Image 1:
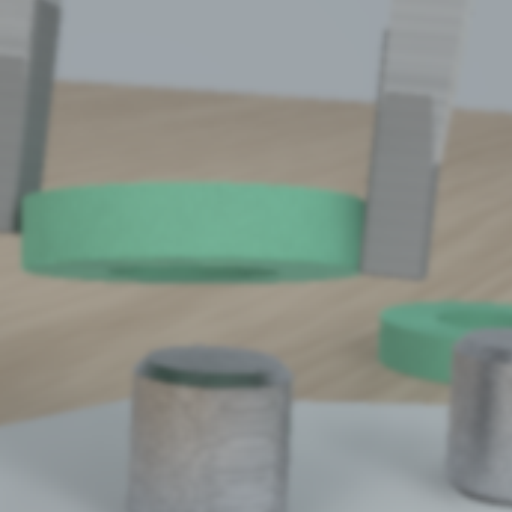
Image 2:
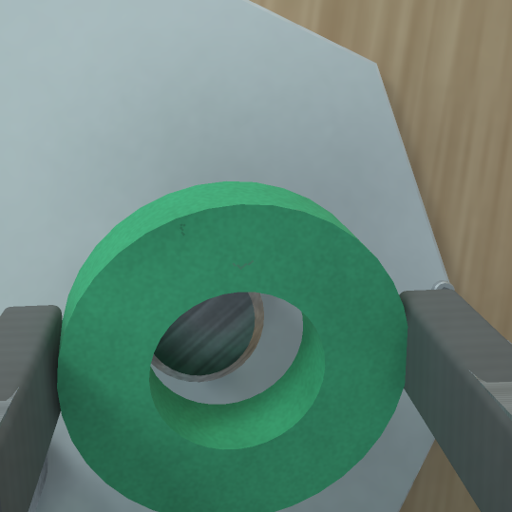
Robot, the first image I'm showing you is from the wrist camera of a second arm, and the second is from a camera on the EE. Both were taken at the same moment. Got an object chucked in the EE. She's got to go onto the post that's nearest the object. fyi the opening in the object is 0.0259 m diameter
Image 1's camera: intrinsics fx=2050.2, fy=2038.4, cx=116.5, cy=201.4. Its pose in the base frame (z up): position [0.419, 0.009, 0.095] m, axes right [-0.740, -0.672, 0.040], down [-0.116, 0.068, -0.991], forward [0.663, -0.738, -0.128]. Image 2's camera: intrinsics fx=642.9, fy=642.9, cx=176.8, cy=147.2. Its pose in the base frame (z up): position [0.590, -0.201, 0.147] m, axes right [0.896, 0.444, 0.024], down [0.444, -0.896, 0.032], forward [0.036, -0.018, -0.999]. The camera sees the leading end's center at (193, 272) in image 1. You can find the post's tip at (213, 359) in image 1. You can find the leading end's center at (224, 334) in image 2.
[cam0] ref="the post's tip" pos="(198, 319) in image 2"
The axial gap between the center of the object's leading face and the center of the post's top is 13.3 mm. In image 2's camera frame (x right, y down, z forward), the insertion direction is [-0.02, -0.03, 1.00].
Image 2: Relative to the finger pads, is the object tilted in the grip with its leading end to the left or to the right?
Left
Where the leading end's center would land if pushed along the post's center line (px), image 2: (217, 310)
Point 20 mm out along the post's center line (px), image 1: (219, 229)
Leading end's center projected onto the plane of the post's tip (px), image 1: (189, 358)
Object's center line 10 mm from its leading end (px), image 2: (237, 370)
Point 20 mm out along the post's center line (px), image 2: (206, 359)
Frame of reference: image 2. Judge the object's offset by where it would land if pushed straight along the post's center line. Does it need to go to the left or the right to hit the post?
left
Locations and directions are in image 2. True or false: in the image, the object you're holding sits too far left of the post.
False
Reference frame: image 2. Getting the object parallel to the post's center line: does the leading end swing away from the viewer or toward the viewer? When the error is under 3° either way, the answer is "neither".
Away
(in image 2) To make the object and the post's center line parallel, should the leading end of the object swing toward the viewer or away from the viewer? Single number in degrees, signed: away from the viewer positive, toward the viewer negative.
13.7
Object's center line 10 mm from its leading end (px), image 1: (193, 206)
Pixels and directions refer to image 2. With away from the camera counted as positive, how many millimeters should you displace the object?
0.8 mm
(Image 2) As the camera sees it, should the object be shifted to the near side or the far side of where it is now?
the far side
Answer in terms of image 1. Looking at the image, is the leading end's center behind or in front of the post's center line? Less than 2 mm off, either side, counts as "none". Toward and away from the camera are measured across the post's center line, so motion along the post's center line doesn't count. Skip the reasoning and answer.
none
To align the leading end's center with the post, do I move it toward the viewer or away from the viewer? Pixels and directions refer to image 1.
Away
